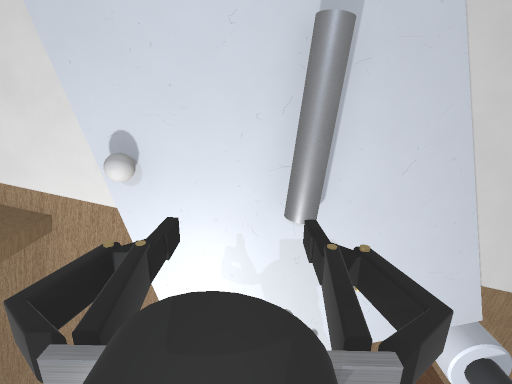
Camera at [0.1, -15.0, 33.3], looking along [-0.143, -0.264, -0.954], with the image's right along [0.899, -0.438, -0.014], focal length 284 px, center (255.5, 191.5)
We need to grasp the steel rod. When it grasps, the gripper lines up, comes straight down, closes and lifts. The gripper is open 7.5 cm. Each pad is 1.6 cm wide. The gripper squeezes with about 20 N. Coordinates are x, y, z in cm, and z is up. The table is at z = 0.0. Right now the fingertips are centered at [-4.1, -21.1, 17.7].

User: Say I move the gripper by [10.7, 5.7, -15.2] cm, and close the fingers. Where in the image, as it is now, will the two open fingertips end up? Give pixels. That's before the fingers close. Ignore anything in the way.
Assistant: [282, 76] and [357, 77]

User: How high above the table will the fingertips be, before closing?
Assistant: 2.5 cm

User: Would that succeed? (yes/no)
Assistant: no

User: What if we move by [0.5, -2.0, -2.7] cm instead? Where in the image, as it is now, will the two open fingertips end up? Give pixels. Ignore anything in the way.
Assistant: [210, 233] and [315, 235]

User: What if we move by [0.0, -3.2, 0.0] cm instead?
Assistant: [204, 270] and [323, 272]

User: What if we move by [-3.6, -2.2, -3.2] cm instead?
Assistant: [165, 253] and [265, 255]

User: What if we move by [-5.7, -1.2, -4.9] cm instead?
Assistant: [143, 242] and [235, 244]

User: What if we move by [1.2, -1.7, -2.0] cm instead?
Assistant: [214, 230] and [325, 232]

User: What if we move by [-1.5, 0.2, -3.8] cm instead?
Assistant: [175, 212] and [276, 214]

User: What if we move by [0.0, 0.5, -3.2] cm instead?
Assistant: [188, 205] and [294, 206]

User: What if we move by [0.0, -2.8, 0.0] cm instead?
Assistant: [201, 265] and [321, 267]
